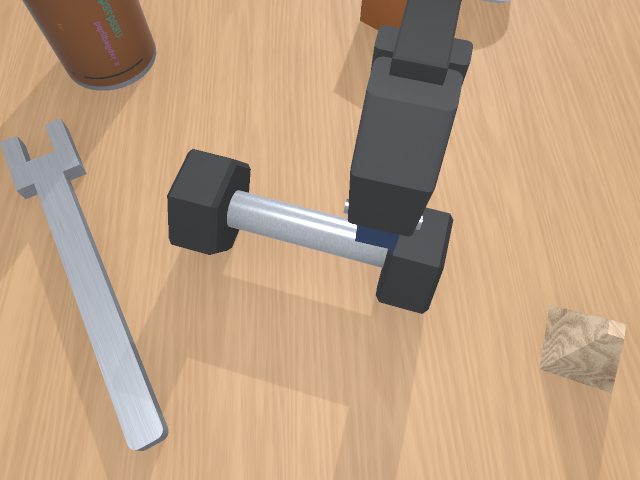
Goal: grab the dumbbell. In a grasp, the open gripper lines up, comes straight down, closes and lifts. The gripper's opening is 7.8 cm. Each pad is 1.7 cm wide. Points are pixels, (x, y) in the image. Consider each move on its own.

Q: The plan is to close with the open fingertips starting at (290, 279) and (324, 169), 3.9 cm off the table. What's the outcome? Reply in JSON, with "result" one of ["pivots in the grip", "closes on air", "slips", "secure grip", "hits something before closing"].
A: {"result": "slips"}

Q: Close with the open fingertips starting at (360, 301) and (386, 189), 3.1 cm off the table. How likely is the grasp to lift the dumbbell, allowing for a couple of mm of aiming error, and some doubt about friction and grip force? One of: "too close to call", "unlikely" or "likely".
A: too close to call

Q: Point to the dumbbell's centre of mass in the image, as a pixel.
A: (309, 228)
